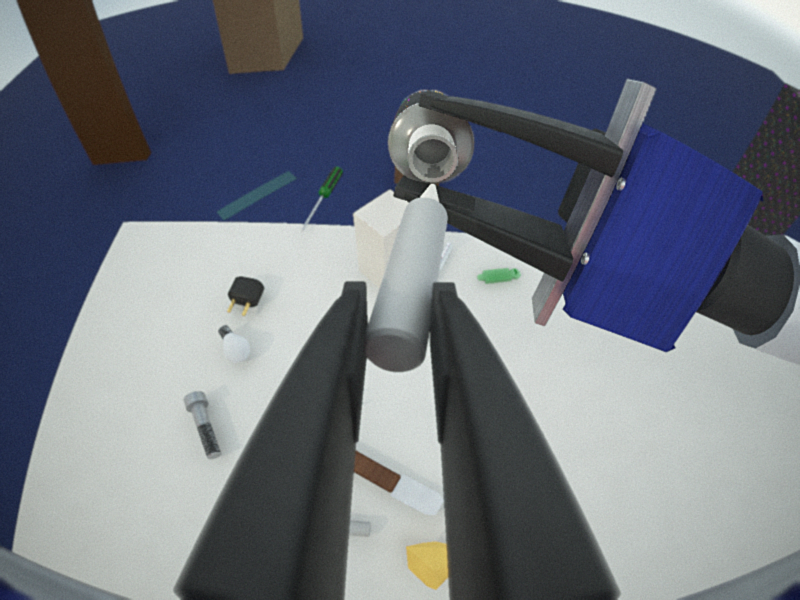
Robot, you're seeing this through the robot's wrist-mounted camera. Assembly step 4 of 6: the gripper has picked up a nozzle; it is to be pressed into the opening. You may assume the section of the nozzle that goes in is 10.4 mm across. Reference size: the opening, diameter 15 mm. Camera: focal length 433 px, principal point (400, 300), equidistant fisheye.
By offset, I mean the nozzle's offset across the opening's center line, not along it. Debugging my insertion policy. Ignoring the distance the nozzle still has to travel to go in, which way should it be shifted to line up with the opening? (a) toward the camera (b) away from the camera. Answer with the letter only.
a
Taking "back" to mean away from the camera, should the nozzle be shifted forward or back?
forward
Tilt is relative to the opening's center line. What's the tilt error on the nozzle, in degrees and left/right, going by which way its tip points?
7.9° right
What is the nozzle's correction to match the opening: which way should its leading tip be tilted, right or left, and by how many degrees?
Left, 7.9 degrees
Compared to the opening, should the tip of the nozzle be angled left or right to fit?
Left.
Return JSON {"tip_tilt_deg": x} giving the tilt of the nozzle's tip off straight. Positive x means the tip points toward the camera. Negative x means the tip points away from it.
{"tip_tilt_deg": 7.8}
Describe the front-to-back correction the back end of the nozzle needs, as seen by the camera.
Leaning toward the camera
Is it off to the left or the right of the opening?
left
